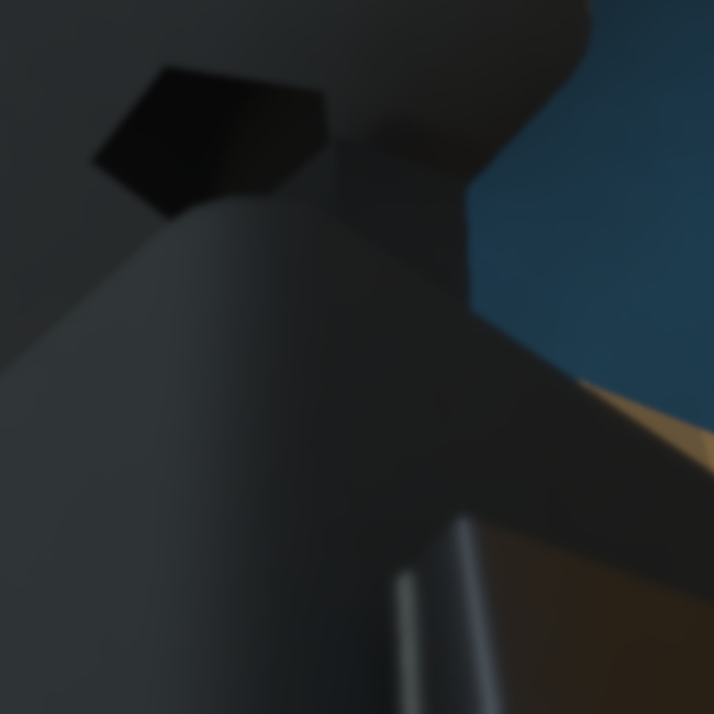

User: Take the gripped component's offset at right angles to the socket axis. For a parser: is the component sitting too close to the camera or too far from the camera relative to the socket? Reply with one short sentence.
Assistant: It is too far from the camera.
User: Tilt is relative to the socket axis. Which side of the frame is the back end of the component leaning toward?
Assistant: Left
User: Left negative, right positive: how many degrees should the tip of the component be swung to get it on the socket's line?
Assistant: -2°
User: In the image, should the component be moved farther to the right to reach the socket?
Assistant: No
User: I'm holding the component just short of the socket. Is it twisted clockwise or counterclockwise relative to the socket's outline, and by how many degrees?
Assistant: Clockwise, 9 degrees.
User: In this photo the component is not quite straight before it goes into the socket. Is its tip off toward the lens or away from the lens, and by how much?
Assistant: Away from the lens, 6°
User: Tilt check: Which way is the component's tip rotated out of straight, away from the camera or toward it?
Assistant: The tip is rotated 6° away from the camera.
